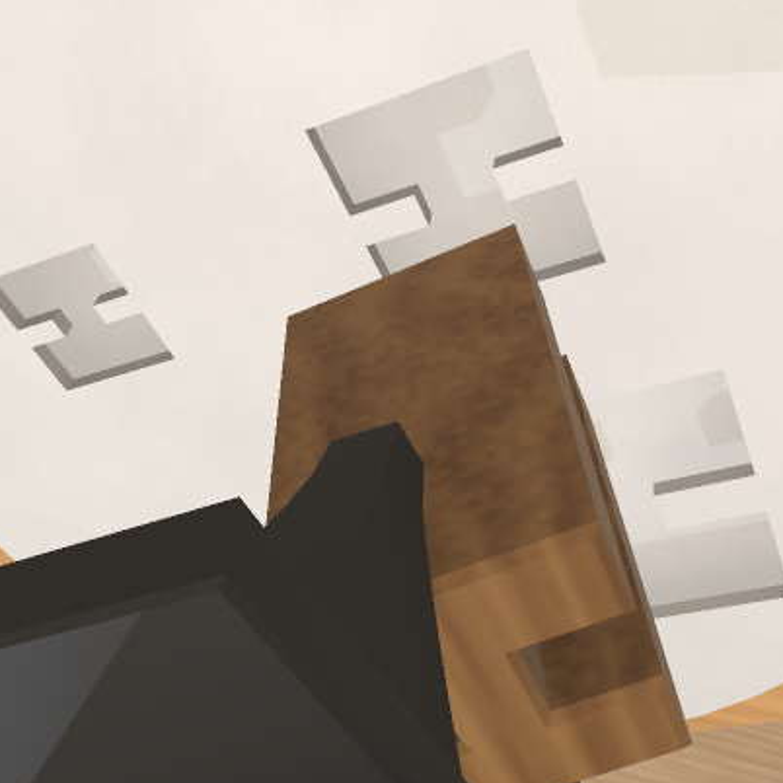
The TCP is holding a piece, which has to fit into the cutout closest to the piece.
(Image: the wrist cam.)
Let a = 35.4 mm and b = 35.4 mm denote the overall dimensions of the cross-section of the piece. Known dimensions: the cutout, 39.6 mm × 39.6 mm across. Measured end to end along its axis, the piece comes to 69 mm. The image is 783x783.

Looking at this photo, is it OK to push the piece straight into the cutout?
Not yet. Swing the piece's tail end 10° left and 9° away from the camera, pivoting on its tip. Shift the piece 3.8 mm left and 8.2 mm towards the camera. Then guide it straight in.
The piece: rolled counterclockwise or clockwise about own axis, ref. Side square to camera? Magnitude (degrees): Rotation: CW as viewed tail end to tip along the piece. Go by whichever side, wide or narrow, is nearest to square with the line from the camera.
16° counterclockwise
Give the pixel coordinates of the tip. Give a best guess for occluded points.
(445, 365)
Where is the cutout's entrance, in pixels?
(459, 198)
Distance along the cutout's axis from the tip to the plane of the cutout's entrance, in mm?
35.1 mm
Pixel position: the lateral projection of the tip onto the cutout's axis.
(431, 316)
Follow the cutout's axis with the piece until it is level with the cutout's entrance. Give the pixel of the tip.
(471, 244)
